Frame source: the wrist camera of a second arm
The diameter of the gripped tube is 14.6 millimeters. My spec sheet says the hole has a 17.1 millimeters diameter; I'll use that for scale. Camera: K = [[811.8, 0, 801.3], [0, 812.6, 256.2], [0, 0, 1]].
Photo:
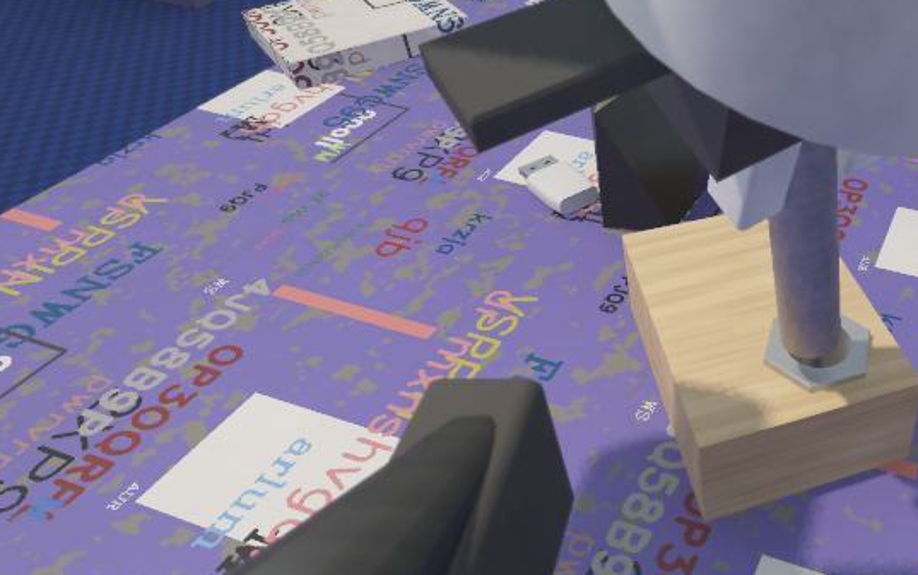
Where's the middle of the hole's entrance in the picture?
(818, 342)

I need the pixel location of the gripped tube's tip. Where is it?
(810, 334)

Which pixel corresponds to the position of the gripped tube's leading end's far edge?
(811, 311)

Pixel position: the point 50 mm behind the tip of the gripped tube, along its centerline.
(800, 169)

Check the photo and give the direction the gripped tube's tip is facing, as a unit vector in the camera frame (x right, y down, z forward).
[0.05, 0.71, 0.70]

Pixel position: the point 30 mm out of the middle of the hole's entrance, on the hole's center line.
(825, 252)

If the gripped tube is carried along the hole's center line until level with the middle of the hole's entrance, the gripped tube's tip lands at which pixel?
(808, 365)

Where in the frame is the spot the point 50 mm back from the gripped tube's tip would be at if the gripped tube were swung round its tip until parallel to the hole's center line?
(821, 157)

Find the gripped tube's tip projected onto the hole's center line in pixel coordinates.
(820, 312)

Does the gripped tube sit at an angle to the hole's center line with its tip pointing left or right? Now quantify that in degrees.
Right, 5 degrees

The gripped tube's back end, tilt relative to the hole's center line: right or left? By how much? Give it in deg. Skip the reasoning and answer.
Left, 5 degrees

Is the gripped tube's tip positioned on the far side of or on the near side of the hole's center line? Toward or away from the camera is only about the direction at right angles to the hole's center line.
Near side

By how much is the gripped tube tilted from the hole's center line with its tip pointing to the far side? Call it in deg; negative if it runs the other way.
5

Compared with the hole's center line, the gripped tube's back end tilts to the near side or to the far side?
Near side

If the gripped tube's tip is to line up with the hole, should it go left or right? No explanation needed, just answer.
Right
